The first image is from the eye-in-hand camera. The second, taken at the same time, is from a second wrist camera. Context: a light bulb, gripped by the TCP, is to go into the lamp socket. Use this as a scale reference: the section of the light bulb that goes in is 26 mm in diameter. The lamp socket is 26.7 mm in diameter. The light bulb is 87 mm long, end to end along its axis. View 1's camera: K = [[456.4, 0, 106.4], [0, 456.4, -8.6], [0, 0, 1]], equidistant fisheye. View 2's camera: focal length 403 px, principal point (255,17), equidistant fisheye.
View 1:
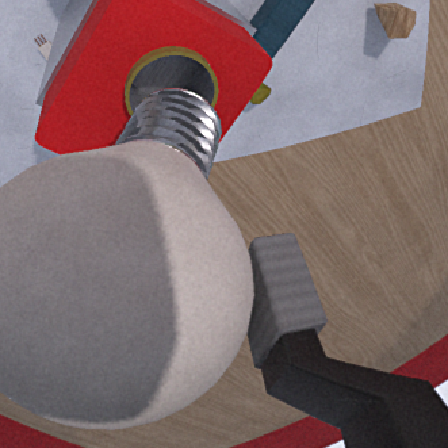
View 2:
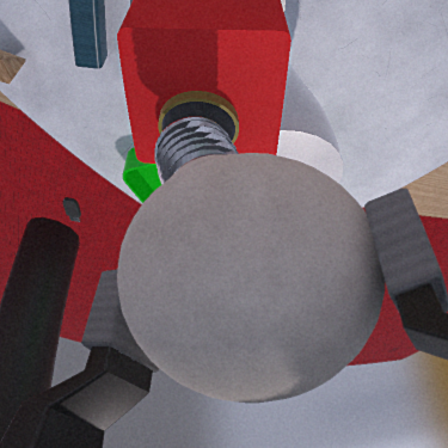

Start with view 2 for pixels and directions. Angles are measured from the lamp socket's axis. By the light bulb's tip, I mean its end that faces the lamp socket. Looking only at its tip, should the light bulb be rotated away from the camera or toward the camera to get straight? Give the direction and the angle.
Toward the camera, 17.1°
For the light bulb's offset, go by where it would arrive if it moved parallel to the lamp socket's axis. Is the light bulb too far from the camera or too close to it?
Too close to the camera, by 2.5 mm.
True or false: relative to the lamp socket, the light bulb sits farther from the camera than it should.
False
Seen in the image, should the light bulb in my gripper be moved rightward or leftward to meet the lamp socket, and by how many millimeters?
Rightward, 1.9 mm
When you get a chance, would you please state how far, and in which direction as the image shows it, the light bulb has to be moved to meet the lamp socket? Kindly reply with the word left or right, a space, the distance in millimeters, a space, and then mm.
right 1.9 mm
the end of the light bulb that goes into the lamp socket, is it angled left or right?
left
